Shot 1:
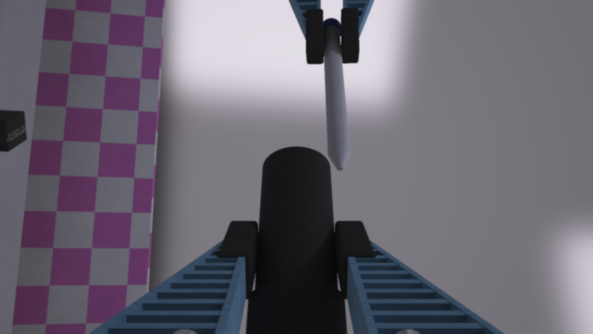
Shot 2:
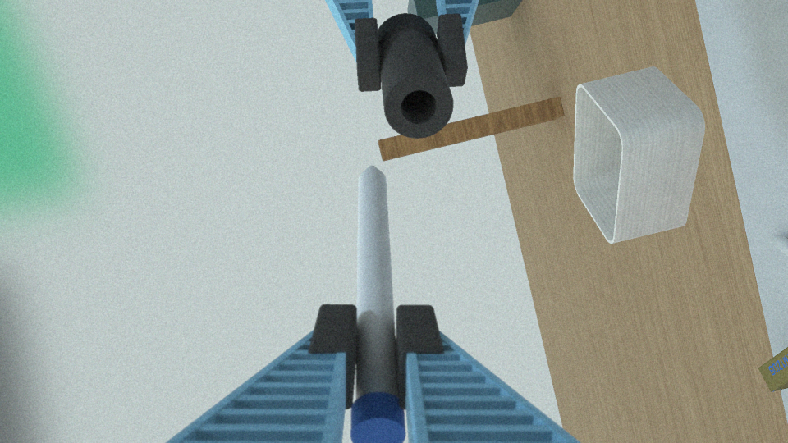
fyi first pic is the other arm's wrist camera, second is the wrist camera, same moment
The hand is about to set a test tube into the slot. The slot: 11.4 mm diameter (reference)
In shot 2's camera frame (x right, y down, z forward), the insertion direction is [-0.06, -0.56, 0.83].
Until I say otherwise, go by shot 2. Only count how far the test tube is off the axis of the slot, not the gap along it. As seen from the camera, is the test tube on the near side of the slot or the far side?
far
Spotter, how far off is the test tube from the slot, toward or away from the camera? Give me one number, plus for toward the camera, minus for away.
-12.5 mm
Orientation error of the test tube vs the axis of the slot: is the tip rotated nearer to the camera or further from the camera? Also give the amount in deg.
Nearer, 1°
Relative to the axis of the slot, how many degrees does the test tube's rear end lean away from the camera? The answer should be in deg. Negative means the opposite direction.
1
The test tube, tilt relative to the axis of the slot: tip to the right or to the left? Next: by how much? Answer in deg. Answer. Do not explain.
Right, 1°
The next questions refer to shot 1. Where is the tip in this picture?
[339, 168]
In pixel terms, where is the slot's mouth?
[296, 169]
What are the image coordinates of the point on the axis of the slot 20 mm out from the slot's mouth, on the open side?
[296, 126]
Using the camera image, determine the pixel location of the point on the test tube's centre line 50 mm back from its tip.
[334, 84]
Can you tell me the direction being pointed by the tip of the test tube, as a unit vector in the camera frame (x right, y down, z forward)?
[-0.02, 0.74, -0.68]
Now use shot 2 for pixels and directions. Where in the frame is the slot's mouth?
[418, 107]
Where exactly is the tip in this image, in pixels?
[372, 168]
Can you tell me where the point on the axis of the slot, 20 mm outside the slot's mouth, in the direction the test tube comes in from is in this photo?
[425, 135]
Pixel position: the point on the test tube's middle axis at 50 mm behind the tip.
[374, 270]
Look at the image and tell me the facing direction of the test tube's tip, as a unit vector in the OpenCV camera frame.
[-0.04, -0.57, 0.82]
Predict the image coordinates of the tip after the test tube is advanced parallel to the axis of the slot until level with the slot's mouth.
[370, 149]
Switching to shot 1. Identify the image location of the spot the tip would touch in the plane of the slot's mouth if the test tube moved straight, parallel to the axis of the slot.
[342, 195]
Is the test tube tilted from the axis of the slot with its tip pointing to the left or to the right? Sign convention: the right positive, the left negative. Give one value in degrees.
-1
